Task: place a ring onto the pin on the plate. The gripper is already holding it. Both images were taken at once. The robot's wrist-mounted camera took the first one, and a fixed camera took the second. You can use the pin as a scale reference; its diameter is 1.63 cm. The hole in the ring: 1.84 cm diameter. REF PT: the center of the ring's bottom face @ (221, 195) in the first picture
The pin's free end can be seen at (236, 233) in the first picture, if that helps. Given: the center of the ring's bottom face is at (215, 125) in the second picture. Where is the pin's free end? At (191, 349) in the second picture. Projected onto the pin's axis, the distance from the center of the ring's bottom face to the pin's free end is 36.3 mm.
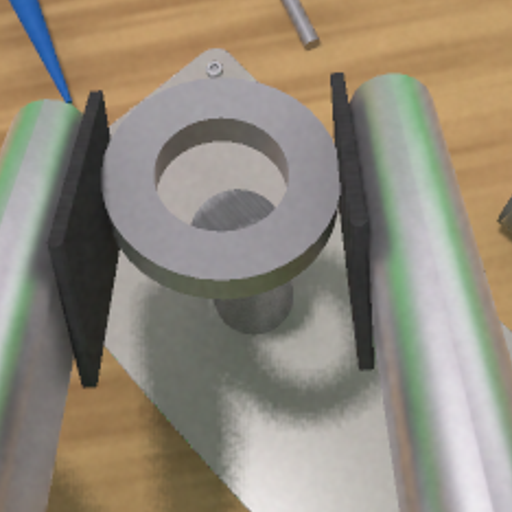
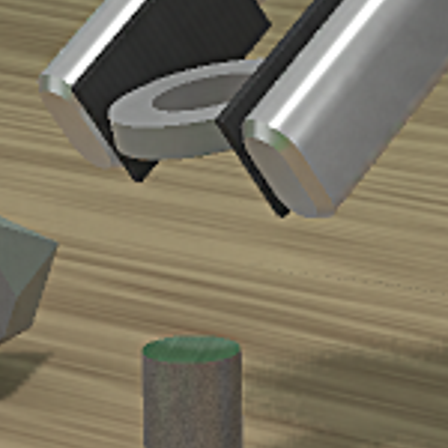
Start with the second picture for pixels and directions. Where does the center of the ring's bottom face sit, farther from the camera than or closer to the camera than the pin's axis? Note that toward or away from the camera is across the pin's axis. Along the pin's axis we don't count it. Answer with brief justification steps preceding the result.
The second picture: lower end at (215, 125), pin at (191, 349)
The first picture: lower end at (221, 195), pin at (236, 233)
Let g be the gap along the axis, d the offset away from the second picture's camera, and s the offset to the right in the second picture
s ≈ 4.9 mm
In the second picture it looks 36.4 mm out along the axis: 0.96 g + 0.28 d = 36.4
In the first picture it looks 5.6 mm out along the axis: 0.34 g - 0.75 d - 0.56 s = 5.6
Solving: g = 36.4 mm, d = 5.4 mm
=> farther
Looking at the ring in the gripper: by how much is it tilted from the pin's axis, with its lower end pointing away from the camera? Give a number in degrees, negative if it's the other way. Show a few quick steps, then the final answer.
If it were straight, the ring would be seen about 77° from end-on
It's seen about 74° from end-on
Its upper end leans 77 - 74 = 3° closer to the camera, so its lower end points farther from the camera
=> 3
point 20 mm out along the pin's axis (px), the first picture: (225, 190)
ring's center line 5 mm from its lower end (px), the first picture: (221, 176)
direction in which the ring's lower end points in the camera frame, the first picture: [-0.09, 0.65, 0.76]
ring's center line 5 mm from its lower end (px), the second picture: (208, 96)
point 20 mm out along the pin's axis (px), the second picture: (188, 231)
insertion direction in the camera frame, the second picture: [-0.01, 0.96, 0.28]
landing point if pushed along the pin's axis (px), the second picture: (220, 339)
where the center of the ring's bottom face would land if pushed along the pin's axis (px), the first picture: (243, 273)
